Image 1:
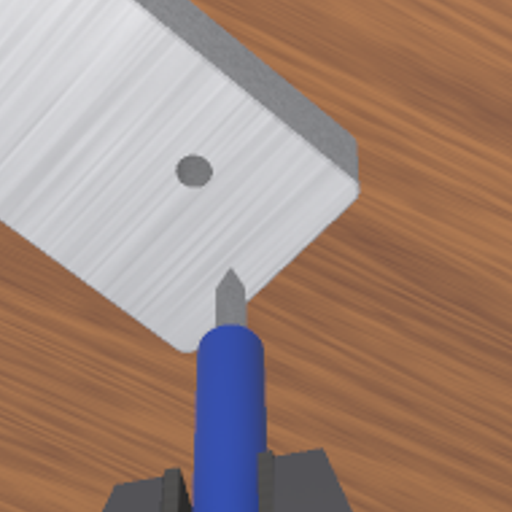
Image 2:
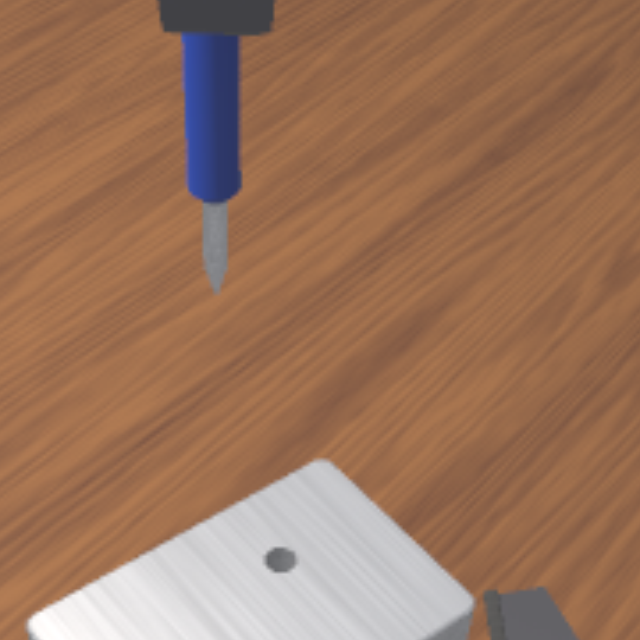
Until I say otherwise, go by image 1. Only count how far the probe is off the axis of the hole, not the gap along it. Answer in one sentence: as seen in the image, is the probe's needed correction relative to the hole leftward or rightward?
Its needed correction is leftward.
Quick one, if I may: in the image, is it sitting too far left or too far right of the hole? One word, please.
right
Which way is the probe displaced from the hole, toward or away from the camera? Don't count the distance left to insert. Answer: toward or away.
toward
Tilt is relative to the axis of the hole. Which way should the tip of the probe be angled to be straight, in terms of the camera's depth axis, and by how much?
Toward the camera, 2°
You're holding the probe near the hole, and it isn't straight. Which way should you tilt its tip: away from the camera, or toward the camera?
toward
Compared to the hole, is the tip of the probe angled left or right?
Left.
